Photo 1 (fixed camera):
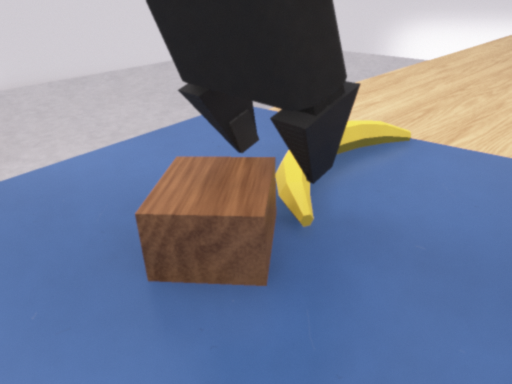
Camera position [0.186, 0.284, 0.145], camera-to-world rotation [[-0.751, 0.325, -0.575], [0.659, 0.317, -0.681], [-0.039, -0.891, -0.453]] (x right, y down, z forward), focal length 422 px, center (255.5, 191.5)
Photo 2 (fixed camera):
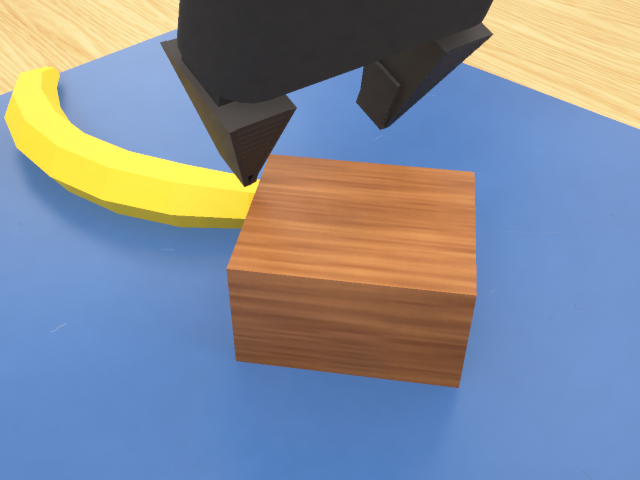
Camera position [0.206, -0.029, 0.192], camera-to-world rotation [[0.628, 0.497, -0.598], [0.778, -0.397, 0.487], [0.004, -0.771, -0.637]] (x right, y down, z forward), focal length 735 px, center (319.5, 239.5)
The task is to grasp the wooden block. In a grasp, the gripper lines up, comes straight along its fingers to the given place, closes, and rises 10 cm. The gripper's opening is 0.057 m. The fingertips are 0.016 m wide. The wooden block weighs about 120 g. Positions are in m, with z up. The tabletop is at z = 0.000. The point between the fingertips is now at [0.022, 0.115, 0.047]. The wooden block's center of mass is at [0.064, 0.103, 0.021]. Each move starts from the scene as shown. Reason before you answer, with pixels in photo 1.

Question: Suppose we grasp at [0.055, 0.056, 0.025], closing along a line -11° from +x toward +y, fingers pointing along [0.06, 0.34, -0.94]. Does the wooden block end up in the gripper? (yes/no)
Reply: Open fingertips: [143, 190] and [222, 169]
Their height above the table: 0.025 m
Way in: clear.
The fingers overlap it by 0.016 m from their tips.
They meet a corner or a slope.
That's too steep for friction to hold.
Answer: no

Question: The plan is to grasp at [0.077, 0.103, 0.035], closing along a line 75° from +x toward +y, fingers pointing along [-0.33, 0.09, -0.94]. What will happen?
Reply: Open fingertips: [181, 181] and [214, 223]
Their height above the table: 0.035 m
Way in: a finger hits the wooden block at [164, 174].
Answer: A finger hits the wooden block on the way in.
